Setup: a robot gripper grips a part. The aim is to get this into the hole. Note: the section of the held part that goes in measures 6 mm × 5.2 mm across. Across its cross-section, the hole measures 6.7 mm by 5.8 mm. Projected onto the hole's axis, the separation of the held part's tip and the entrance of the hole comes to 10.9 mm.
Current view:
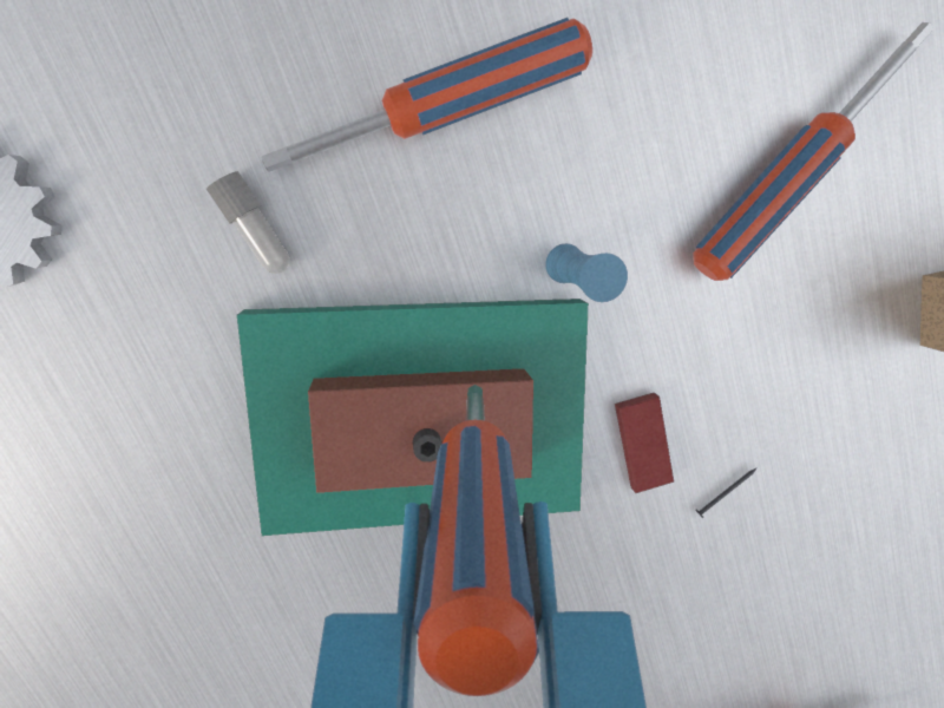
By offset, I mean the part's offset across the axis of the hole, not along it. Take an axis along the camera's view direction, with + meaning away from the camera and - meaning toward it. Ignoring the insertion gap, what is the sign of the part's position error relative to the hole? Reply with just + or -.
-
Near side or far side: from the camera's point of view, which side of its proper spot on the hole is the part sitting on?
Near side
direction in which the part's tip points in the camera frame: [0.00, -0.25, 0.97]
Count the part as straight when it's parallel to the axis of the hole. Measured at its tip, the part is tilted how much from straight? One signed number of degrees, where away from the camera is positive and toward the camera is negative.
+2°
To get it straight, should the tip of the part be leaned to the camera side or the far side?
Lean it 2° to the camera side.
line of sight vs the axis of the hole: 24°
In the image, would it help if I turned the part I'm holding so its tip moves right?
No
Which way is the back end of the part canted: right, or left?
It's canted left.
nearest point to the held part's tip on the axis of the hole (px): (429, 461)
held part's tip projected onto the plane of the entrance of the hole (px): (471, 382)
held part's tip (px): (475, 391)
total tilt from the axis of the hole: 8°
